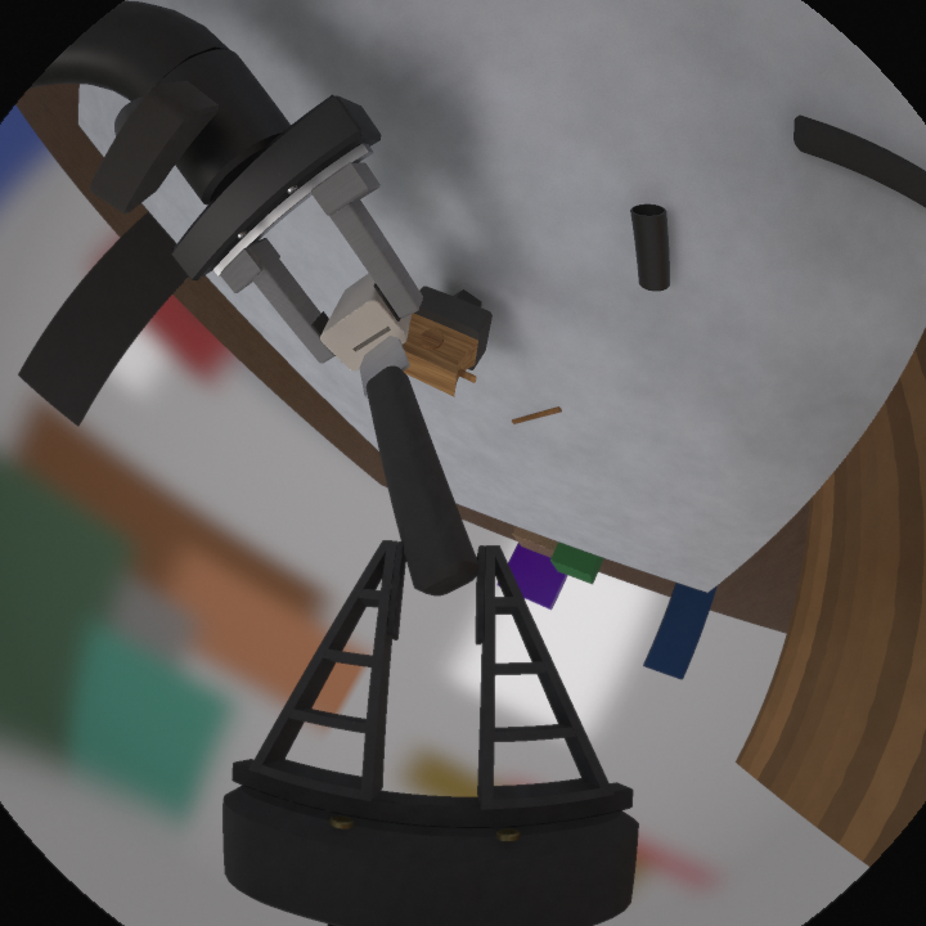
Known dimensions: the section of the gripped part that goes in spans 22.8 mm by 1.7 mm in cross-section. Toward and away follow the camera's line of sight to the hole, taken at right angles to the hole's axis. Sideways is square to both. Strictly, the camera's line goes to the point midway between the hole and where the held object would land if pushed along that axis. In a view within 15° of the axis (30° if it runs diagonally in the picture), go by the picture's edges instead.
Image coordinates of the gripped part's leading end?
x=377, y=346
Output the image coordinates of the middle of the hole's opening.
x=371, y=339
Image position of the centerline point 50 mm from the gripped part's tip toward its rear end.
x=395, y=411
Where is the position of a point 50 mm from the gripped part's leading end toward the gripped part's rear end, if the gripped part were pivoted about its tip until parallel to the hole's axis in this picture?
x=358, y=421
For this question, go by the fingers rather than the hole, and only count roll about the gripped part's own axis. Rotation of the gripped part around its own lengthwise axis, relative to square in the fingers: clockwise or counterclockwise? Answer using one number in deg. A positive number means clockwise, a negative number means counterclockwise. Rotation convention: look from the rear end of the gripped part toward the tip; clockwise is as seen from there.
-32
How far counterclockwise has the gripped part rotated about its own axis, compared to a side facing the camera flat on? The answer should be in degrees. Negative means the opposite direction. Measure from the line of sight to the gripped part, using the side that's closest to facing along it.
26
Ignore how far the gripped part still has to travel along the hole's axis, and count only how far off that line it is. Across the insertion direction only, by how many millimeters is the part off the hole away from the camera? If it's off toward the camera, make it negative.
-4.9 mm
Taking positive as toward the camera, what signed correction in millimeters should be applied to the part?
-4.9 mm
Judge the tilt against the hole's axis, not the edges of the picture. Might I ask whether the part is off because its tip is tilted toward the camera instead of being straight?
No
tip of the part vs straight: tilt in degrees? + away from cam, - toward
+9°
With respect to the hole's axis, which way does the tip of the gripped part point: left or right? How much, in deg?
Left, 14°
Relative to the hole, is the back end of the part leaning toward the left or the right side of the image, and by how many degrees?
Toward the right side, 14 degrees
